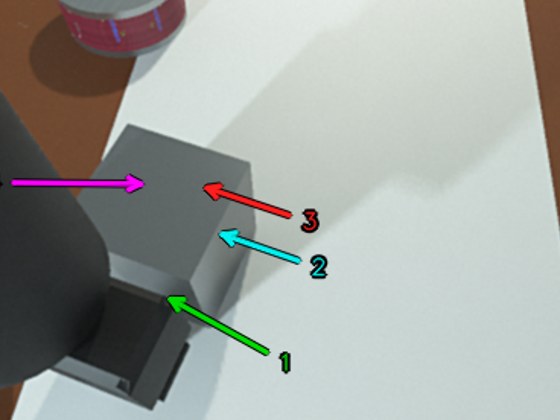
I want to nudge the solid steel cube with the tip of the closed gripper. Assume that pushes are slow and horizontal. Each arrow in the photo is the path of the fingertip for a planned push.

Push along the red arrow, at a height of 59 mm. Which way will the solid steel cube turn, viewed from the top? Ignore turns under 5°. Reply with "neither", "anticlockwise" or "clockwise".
anticlockwise
